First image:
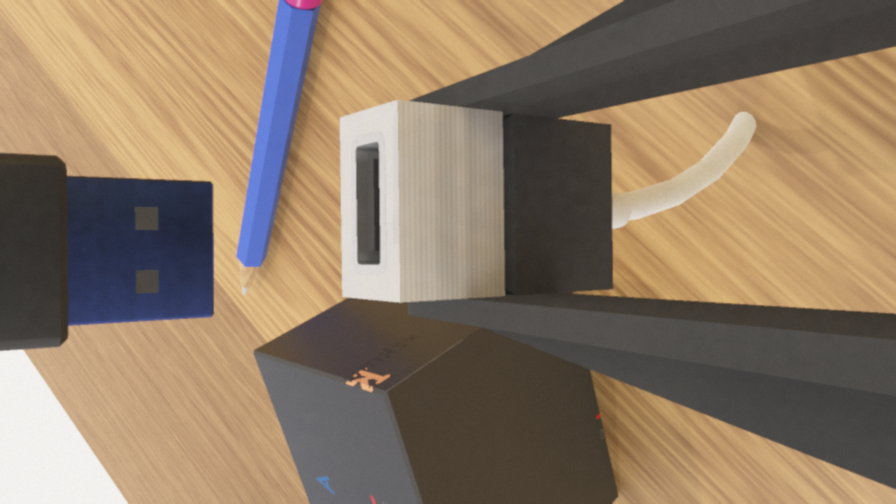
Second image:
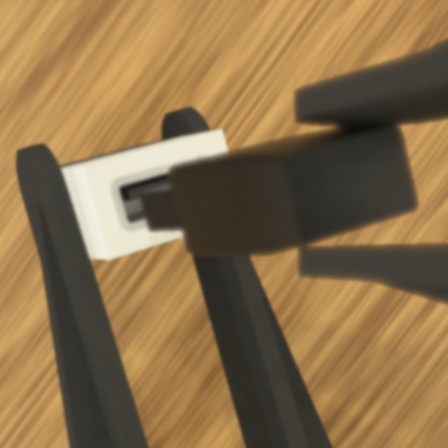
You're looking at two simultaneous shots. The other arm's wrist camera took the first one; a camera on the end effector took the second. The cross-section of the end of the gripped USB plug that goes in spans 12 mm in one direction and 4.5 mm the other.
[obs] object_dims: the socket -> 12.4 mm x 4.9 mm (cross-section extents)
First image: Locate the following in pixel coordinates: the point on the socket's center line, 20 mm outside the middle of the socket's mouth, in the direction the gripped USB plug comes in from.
(168, 199)
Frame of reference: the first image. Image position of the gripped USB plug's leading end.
(206, 248)
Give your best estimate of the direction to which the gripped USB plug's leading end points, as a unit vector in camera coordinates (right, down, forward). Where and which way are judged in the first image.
[0.83, -0.01, 0.56]
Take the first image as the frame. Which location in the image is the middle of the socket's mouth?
(368, 204)
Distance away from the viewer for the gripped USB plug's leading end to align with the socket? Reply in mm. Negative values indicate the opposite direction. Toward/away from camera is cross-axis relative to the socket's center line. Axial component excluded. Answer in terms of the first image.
0.3
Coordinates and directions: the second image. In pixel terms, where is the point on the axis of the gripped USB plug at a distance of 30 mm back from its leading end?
(330, 185)
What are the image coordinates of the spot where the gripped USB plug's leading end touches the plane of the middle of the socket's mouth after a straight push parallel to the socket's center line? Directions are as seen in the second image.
(136, 202)
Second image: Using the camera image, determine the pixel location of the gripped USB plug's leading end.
(191, 199)
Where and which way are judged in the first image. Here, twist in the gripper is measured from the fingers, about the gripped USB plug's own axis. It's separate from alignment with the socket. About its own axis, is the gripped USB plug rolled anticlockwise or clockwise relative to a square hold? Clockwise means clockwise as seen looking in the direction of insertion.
Anticlockwise
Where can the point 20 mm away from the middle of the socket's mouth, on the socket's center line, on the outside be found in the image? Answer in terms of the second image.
(237, 187)
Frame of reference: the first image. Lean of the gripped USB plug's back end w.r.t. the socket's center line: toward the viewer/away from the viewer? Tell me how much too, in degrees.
Away, 1 degree
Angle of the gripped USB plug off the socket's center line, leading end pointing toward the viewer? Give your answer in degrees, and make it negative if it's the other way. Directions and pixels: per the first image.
1
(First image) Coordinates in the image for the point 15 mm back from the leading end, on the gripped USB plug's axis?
(17, 250)
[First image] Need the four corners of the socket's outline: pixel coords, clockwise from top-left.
(355, 146), (379, 141), (381, 265), (357, 264)
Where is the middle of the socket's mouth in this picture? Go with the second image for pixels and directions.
(167, 192)
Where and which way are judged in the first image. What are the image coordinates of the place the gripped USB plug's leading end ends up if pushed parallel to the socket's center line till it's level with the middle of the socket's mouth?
(369, 246)
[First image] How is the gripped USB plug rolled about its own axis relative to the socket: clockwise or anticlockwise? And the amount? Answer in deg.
Clockwise, 1 degree
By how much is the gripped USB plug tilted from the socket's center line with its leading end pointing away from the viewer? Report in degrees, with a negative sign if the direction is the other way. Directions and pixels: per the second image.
0
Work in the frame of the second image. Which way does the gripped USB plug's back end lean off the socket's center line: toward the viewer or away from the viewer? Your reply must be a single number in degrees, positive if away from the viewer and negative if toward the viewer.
0
